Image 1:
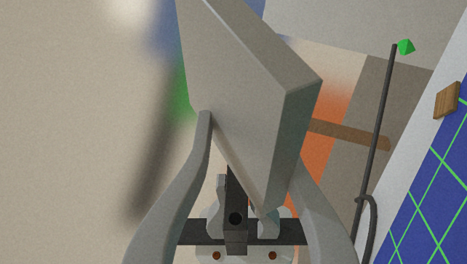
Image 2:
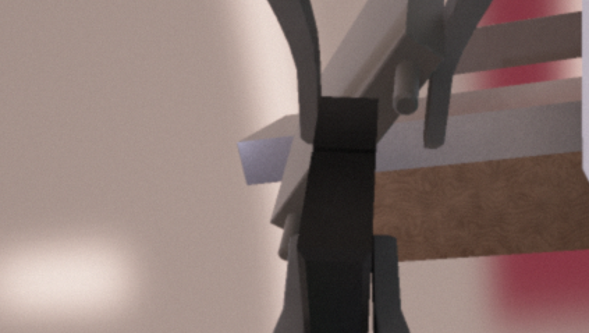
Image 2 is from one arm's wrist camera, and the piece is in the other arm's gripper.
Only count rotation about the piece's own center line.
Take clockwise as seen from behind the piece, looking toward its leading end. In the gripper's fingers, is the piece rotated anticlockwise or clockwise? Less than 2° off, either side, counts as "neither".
Anticlockwise

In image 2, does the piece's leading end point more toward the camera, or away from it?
Toward

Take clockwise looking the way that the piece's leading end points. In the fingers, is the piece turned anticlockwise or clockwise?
Anticlockwise

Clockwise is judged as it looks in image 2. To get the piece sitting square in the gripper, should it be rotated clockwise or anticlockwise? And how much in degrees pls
31° anticlockwise

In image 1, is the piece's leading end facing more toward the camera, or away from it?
Away
